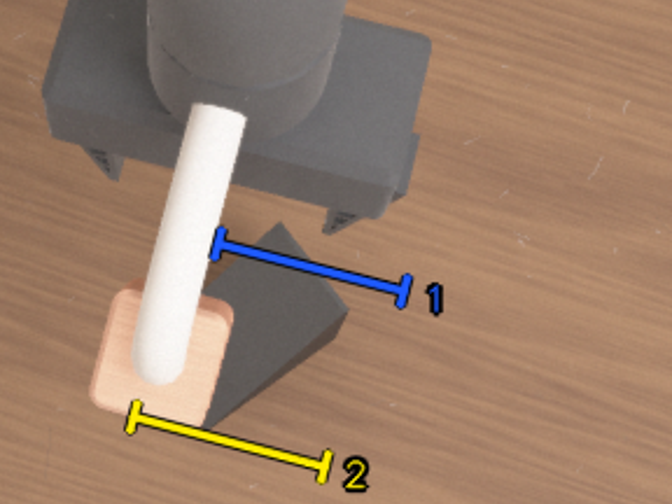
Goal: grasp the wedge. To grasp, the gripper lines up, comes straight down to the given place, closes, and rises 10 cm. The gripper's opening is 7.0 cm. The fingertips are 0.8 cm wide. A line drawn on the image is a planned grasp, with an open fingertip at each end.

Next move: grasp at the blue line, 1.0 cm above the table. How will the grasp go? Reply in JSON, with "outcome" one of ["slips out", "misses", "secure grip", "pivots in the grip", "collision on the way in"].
{"outcome": "slips out"}
